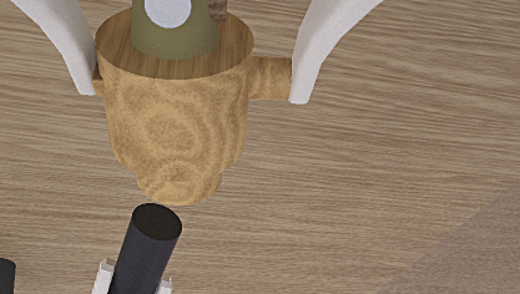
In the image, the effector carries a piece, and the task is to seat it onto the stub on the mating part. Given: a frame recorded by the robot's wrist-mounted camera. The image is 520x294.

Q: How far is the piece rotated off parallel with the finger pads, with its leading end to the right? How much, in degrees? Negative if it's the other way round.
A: 0

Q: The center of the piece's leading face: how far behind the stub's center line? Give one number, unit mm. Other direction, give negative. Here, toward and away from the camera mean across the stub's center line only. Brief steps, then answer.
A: Leading end at (179, 177), stub at (157, 221)
Gap along the axis ≈ 27.2 mm
Pushed straight on, it lands at (155, 237)
Its miss has a component of 15.2 px toward the viewer
Scale that way ≈ 1.97 px/mm
Offset = 15.2 / 1.97 = 7.7 mm
So: -7.7

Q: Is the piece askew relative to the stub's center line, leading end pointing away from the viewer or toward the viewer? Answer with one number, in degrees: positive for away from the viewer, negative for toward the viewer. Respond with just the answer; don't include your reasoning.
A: +5
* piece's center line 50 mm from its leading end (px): (173, 6)
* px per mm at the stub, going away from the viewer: 1.9
